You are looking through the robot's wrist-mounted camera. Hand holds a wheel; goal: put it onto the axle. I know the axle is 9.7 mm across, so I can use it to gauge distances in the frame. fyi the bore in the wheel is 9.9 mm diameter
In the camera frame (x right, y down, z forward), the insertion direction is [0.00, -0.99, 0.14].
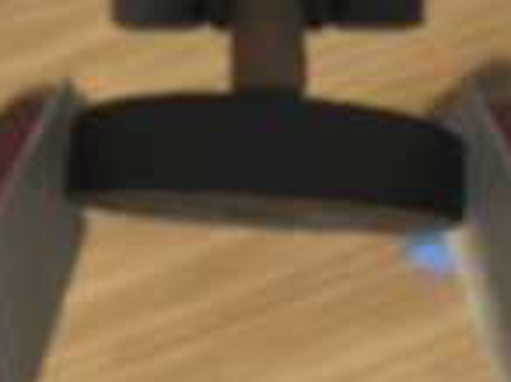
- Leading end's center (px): [268, 133]
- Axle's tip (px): [268, 95]
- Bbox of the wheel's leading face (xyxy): [73, 89, 465, 163]
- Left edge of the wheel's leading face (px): [77, 121]
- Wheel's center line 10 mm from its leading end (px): [263, 215]
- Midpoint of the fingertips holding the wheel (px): [266, 155]
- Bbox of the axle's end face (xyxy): [234, 89, 302, 101]
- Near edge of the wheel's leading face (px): [269, 91]
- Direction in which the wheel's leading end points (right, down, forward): [0.07, -0.98, 0.17]
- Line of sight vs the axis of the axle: 80°
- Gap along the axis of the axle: 5 mm
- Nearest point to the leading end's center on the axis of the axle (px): [268, 133]
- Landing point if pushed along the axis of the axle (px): [268, 95]
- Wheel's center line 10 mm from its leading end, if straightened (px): [268, 215]

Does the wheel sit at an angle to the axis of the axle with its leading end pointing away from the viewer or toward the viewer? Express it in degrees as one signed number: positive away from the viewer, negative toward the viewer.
2

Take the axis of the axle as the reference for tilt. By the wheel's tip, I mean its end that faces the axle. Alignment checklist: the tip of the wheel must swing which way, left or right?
left

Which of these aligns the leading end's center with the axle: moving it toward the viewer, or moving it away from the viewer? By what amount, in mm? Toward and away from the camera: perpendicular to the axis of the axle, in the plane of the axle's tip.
Hard to tell from this view: probably between 5 mm toward and 5 mm away. A closer look or another angle would help.
